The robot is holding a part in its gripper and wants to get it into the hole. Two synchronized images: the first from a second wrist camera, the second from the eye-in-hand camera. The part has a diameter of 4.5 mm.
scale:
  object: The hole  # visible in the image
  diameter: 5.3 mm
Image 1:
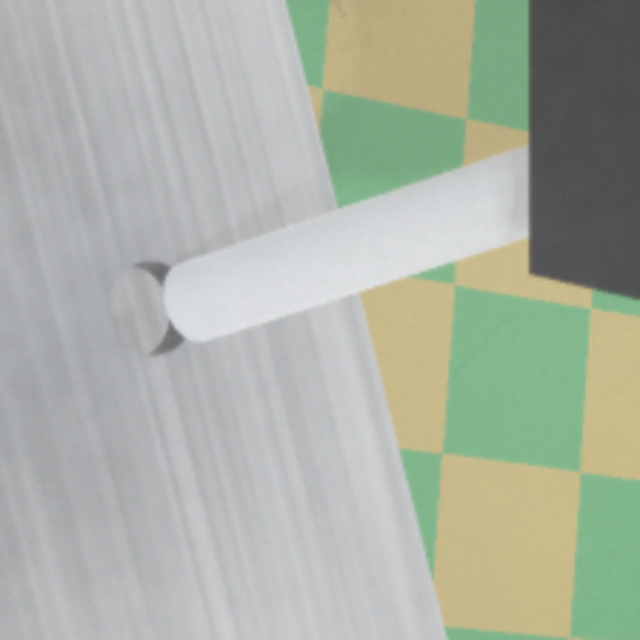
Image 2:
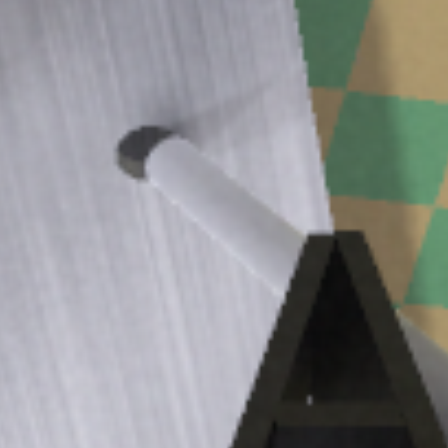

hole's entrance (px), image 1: (152, 308)
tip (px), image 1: (192, 302)
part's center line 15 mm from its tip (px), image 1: (397, 234)
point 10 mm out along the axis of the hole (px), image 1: (243, 293)
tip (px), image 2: (171, 163)
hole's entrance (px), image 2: (148, 153)
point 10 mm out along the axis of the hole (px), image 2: (166, 224)
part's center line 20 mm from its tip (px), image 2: (298, 271)
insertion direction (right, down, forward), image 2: [0.01, -0.46, 0.89]
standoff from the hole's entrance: 1.8 mm
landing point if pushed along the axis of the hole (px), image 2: (168, 151)
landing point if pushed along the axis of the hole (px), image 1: (177, 305)
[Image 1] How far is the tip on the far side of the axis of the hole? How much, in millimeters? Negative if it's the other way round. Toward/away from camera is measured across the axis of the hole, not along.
+1.6
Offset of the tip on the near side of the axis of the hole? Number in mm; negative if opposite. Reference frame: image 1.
-1.6
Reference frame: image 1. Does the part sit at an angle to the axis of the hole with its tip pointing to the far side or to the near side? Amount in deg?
19° to the near side
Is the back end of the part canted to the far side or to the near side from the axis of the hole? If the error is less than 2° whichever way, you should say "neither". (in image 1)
far side
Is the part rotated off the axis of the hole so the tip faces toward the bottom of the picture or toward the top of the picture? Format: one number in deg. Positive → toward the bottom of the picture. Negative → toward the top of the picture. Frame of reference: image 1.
+7
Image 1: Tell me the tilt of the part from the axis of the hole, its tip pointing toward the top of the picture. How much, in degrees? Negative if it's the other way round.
-7
